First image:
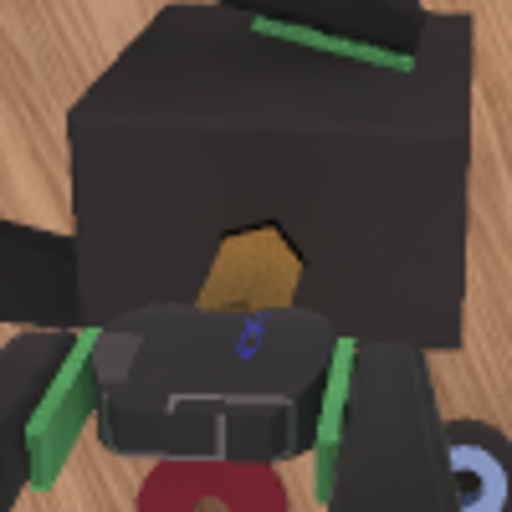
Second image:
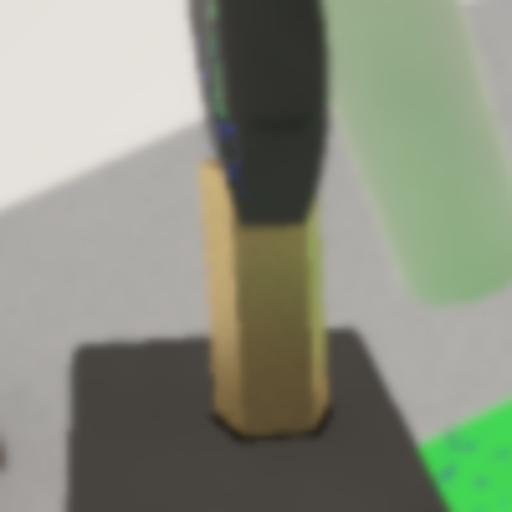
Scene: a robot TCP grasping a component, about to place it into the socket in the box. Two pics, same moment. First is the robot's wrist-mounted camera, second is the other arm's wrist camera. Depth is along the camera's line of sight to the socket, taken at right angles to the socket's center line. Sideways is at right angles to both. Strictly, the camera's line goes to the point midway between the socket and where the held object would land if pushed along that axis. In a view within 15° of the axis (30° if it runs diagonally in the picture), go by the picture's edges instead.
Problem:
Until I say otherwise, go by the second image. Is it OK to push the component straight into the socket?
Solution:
Yes. It's lined up and straight, so push it straight in.

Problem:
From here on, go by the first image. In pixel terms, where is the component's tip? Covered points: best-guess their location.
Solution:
(260,262)

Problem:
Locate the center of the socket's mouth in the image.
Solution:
(260,261)

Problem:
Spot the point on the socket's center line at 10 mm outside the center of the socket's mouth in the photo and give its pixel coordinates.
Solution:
(246,299)

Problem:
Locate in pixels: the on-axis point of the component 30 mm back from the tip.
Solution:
(211,393)

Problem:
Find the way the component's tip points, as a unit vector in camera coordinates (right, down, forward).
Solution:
[0.03, -0.37, 0.93]

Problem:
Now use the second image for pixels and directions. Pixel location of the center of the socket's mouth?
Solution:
(274,418)

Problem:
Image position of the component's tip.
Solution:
(274,416)

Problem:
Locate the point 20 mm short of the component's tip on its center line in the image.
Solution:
(260,152)

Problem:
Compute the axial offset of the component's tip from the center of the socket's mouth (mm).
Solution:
0.1 mm

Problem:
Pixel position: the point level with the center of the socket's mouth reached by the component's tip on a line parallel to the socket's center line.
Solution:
(274,418)

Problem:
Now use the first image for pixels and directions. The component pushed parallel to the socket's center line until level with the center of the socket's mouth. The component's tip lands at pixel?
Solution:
(260,261)

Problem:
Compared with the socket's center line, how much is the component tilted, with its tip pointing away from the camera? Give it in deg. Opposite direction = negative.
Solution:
0
